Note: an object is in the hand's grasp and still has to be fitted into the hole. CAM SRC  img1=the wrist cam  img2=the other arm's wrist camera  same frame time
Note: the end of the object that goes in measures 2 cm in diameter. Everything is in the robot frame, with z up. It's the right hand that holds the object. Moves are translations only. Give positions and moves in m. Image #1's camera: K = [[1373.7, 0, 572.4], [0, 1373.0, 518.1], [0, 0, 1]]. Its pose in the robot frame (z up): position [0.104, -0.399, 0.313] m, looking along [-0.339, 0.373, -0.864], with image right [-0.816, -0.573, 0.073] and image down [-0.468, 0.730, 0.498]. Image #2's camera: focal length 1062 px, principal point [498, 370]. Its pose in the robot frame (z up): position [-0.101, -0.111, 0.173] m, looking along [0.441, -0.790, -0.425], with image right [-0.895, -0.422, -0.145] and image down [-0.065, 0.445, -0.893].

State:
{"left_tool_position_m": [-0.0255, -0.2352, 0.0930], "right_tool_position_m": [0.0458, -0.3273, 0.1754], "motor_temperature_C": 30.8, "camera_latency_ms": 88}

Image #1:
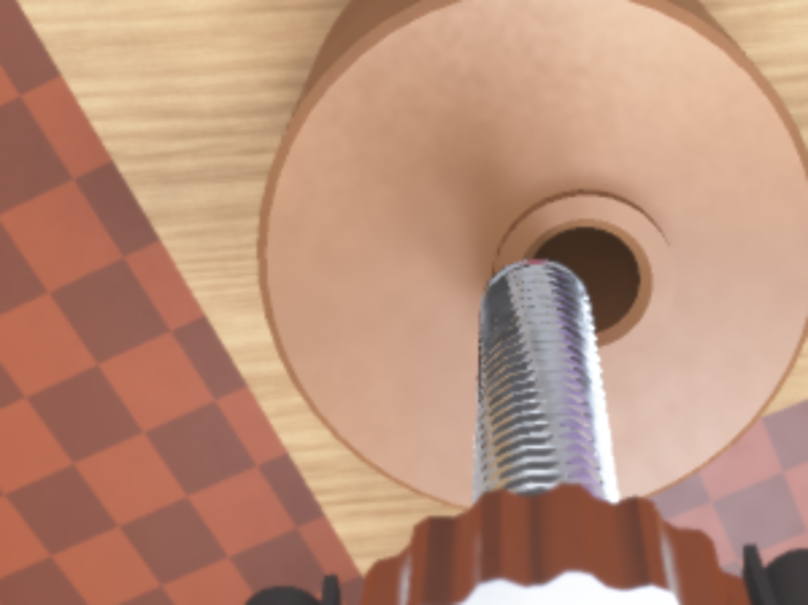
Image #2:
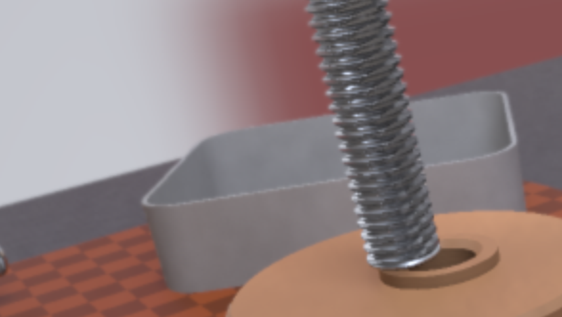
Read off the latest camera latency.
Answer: 88 ms
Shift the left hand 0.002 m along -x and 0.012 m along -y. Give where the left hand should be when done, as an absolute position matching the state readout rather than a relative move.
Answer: [-0.0275, -0.2472, 0.0930]
